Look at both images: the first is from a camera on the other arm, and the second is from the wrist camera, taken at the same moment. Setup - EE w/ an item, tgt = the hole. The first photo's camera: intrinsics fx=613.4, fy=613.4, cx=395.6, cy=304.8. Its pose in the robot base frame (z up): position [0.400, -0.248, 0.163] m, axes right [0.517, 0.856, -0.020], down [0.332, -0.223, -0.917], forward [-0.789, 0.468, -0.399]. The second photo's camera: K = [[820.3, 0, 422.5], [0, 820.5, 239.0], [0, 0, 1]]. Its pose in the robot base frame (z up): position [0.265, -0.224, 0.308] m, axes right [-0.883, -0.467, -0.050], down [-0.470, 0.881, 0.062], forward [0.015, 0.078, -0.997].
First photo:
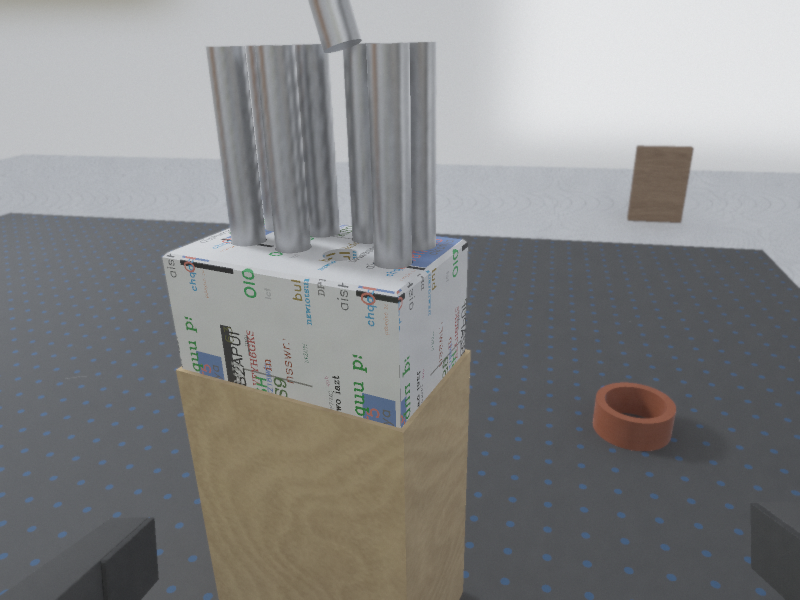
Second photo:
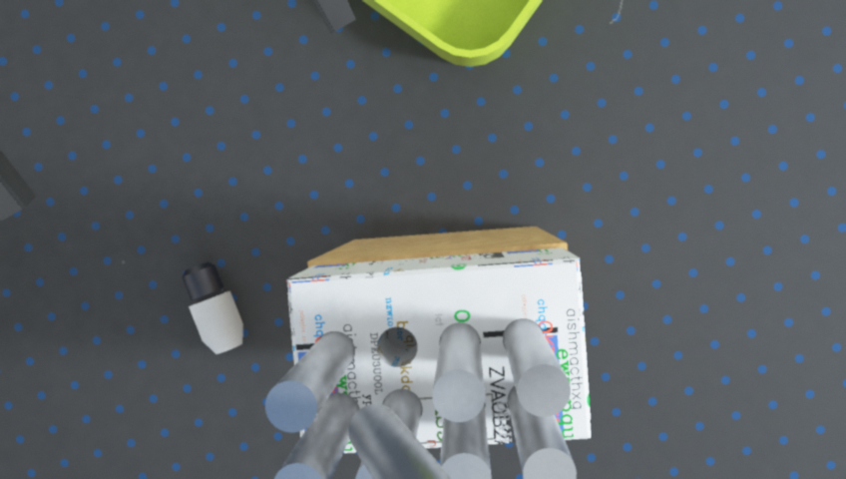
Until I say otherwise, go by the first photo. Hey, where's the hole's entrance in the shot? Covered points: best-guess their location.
(341, 254)

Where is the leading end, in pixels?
(342, 46)

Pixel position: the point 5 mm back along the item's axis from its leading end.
(336, 24)

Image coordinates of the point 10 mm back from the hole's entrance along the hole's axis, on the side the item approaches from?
(339, 217)

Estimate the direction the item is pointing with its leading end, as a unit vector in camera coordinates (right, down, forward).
[0.29, 0.93, 0.24]

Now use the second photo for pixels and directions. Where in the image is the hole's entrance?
(397, 347)

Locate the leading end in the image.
(374, 429)

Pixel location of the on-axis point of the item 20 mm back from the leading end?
(399, 465)

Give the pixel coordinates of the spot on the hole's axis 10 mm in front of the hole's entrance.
(393, 355)

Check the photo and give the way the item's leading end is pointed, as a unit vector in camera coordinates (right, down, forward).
[-0.26, -0.06, 0.96]

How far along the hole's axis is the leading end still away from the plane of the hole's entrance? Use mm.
50.3 mm

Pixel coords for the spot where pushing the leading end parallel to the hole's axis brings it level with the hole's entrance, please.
(396, 369)

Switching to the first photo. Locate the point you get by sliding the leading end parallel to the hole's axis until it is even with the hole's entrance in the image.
(353, 248)

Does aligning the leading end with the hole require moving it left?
Yes

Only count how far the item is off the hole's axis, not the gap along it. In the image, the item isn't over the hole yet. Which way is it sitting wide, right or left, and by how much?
Right, 3.2 mm

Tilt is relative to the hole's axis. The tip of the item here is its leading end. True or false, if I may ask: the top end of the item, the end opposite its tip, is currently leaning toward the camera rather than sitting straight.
False

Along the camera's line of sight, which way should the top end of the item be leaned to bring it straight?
Toward the camera

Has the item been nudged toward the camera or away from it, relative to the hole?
Away from it

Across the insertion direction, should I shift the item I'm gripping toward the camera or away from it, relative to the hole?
I should shift it toward the camera.

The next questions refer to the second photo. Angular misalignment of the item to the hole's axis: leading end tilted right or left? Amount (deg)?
Left, 18 deg

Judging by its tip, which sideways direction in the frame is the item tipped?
Left
